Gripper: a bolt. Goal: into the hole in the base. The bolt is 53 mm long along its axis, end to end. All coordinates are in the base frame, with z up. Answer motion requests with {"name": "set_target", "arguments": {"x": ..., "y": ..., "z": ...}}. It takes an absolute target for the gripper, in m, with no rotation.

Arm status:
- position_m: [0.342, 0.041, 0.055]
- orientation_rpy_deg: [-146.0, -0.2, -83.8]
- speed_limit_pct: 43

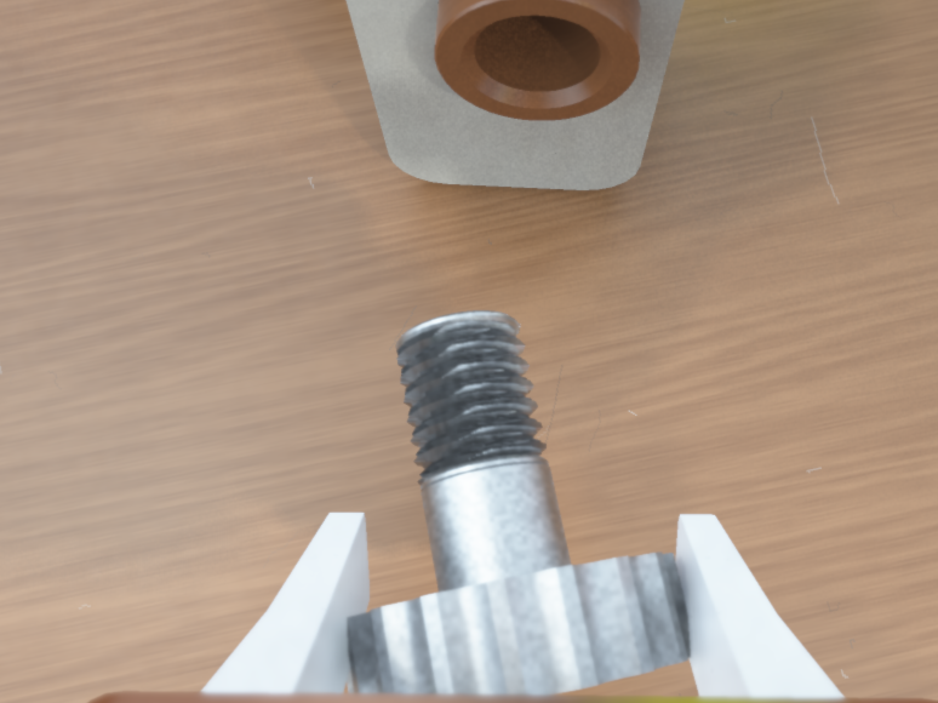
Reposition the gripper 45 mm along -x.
{"name": "set_target", "arguments": {"x": 0.297, "y": 0.041, "z": 0.055}}

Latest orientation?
[-146.0, -0.2, -83.8]
